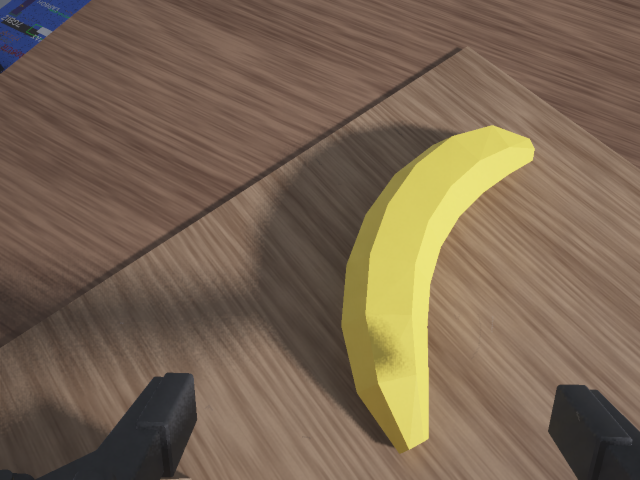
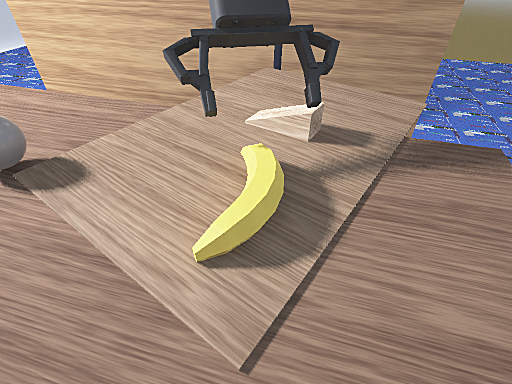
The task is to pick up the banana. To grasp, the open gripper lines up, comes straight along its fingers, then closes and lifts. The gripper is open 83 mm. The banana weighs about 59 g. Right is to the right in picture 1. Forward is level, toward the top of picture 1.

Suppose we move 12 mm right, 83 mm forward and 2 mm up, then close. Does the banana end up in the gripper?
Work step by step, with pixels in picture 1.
Open fingertips: [266, 120] and [532, 124]
Their height above the table: 51 mm
Way in: clear.
Between the pads: nothing. They close 30 mm to the side of it.
Answer: No.
